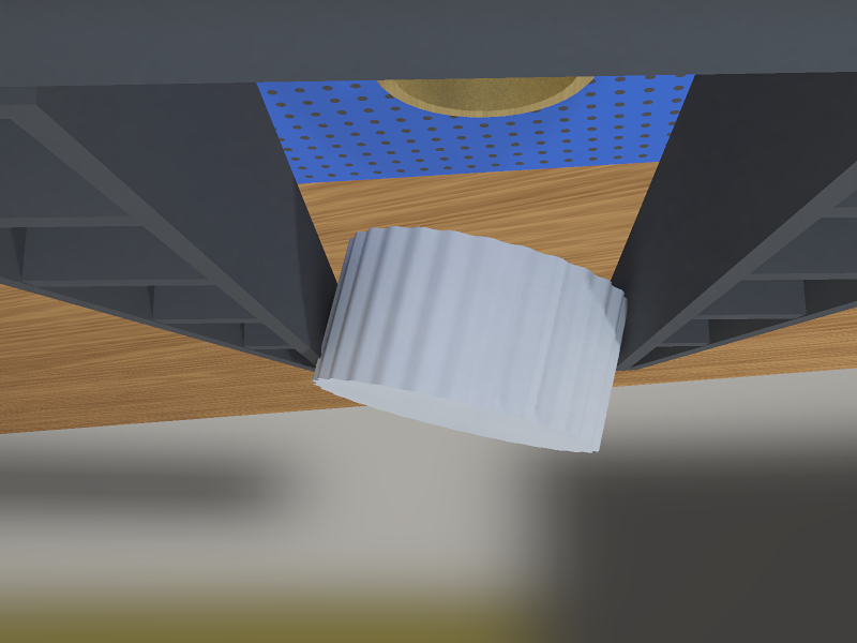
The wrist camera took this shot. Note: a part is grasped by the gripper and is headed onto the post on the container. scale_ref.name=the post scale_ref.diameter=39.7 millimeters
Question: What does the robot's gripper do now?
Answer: Swing the part's back end 14° right, pivoting on its leading end. Then guide it straight on.

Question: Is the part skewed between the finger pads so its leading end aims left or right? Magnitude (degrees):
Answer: Right, 14°
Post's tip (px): (485, 70)
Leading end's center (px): (487, 277)
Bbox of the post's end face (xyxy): [374, 12, 597, 117]
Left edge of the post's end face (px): (375, 73)
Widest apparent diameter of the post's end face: 223 px
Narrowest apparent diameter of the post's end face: 104 px
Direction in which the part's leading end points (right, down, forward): [0.23, -0.96, 0.18]
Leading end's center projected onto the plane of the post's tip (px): (485, 69)
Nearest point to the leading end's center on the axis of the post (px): (487, 277)
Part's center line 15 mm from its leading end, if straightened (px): (488, 367)
